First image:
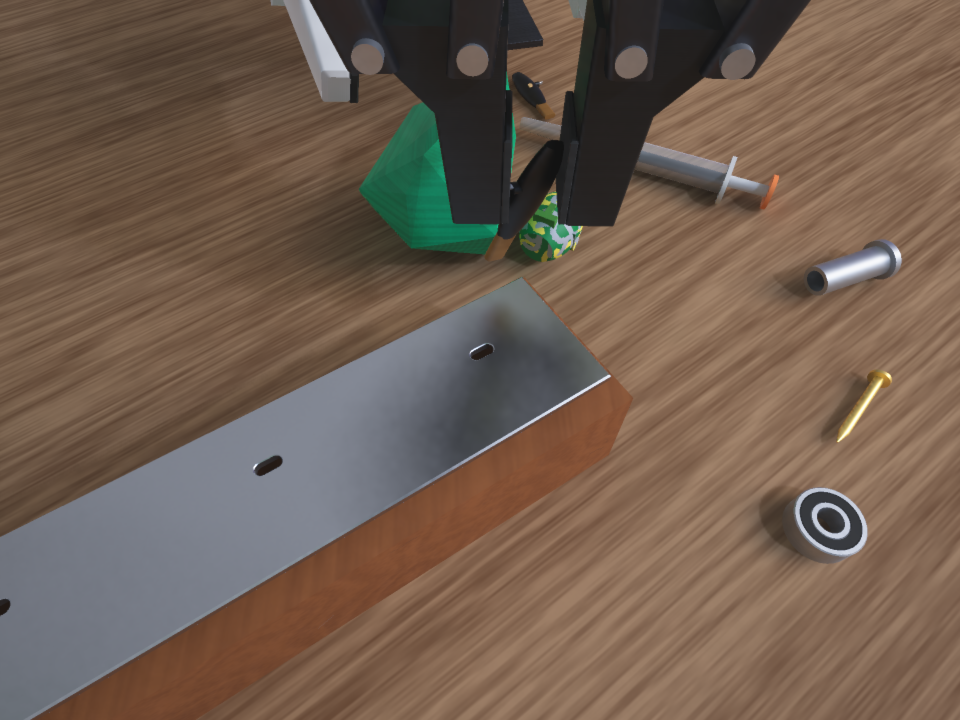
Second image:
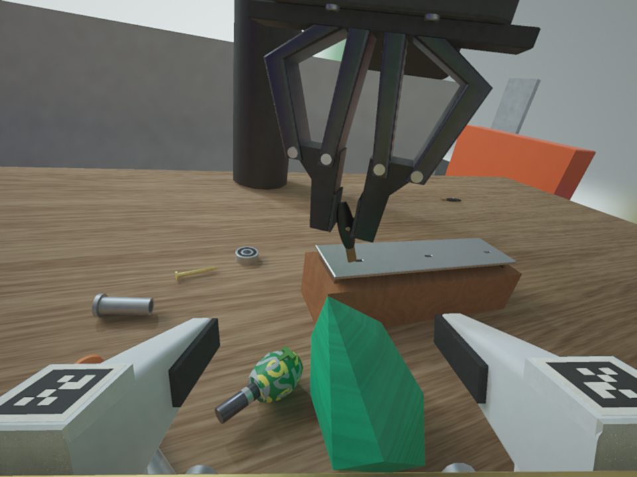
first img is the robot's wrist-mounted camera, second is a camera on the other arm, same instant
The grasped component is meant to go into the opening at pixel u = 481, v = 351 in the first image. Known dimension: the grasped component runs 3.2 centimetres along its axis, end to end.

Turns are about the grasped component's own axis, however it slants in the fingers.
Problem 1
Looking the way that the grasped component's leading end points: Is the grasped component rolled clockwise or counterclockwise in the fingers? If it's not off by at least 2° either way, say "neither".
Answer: Counterclockwise

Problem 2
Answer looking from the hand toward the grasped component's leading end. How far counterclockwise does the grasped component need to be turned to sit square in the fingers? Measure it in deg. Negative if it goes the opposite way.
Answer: -32

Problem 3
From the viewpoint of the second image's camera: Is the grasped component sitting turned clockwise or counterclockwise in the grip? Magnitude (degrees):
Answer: Counterclockwise, 32°
